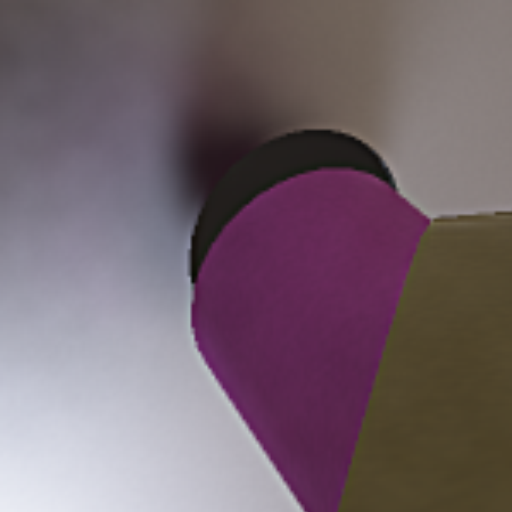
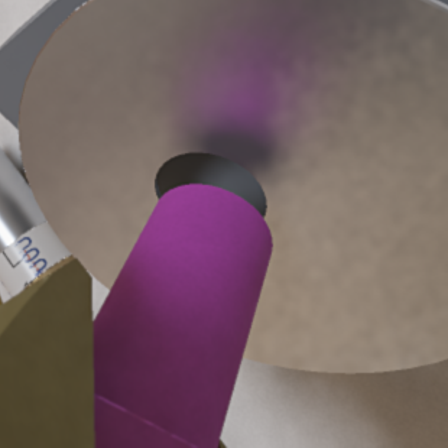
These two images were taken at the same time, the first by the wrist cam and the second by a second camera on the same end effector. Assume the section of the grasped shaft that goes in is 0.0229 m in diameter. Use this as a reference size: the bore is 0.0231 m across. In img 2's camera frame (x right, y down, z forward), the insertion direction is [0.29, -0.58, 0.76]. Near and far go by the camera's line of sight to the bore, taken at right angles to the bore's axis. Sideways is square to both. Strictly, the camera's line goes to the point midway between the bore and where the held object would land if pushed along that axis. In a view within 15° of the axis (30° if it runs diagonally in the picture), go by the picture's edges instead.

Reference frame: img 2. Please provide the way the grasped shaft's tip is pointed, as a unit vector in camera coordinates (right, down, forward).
[0.33, -0.51, 0.79]
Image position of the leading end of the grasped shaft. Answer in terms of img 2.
[211, 233]
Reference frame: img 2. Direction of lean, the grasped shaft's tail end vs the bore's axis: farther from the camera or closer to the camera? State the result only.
Closer
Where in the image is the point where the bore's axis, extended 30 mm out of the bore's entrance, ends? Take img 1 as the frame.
[444, 364]
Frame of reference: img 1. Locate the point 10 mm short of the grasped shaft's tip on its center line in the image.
[357, 333]
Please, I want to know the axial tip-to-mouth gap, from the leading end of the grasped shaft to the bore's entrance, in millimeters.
10.2
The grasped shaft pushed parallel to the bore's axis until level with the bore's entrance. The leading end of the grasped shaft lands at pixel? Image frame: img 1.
[271, 244]
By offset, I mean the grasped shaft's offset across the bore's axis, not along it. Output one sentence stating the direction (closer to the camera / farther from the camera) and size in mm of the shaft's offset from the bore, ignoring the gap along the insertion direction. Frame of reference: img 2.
The shaft is 1.9 mm closer to the camera.
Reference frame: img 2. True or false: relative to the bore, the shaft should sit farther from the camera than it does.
True
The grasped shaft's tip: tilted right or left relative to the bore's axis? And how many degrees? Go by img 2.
2.8 deg right
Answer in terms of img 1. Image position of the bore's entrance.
[300, 237]
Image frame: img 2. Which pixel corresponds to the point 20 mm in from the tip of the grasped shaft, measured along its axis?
[175, 321]
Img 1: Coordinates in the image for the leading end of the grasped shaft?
[311, 282]
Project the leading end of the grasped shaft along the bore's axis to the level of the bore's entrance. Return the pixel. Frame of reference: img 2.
[223, 195]
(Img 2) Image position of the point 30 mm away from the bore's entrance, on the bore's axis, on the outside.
[163, 326]
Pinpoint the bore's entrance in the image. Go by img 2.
[209, 197]
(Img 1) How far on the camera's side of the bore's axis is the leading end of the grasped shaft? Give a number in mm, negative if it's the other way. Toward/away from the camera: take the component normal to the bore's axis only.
2.1
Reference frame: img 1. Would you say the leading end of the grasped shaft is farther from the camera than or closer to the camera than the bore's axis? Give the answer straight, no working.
Closer
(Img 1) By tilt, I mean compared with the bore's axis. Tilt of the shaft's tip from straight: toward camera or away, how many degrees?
Toward, 3.5°
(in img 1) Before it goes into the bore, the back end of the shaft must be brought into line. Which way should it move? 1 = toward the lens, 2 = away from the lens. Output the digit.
1
